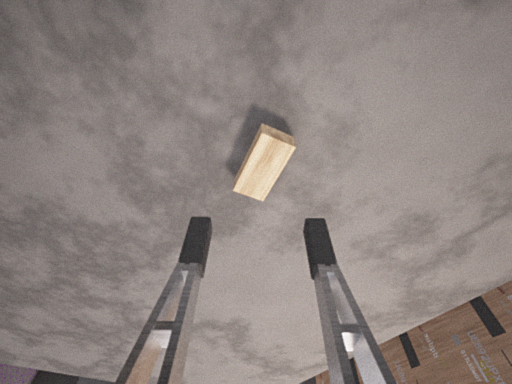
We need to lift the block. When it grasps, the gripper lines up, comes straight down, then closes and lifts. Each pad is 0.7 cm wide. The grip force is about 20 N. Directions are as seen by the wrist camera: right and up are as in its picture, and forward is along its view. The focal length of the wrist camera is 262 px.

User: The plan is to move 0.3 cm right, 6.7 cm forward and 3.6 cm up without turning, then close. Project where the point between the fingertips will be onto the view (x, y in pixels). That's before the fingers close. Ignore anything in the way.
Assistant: (261, 161)

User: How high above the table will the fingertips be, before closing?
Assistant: 0.8 cm

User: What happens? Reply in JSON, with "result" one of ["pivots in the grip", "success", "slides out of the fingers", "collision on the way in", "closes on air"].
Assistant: {"result": "success"}
